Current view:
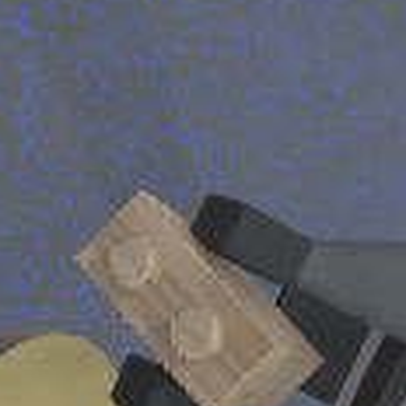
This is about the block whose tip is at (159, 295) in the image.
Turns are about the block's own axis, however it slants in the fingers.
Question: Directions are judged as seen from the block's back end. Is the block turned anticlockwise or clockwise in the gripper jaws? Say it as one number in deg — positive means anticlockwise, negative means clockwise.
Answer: 20

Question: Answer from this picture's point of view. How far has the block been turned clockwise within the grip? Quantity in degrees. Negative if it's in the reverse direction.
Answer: 20

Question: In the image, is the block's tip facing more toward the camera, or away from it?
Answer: Toward
